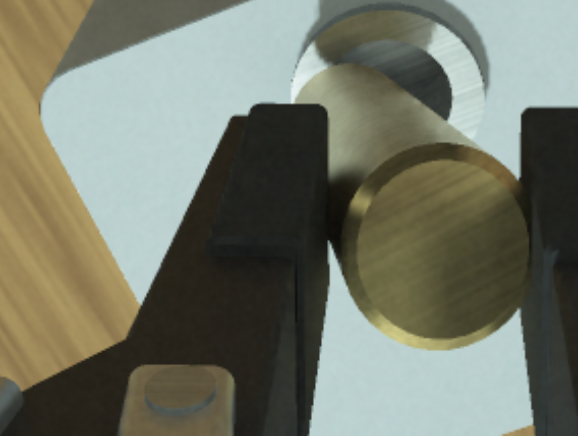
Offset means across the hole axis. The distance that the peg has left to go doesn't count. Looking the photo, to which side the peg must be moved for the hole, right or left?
Right
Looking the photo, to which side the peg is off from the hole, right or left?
Left
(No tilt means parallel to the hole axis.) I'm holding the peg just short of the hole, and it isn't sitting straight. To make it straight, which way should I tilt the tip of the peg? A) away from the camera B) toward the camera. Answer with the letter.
B
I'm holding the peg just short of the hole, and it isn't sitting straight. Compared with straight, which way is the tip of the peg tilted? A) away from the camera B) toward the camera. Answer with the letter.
A
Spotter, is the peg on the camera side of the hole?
No
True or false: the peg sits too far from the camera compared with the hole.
True
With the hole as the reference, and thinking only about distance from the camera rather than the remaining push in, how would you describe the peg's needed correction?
Closer to the camera
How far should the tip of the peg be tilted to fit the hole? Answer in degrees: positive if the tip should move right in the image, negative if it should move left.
+7°
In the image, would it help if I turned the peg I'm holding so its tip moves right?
Yes
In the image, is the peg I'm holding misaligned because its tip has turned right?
No
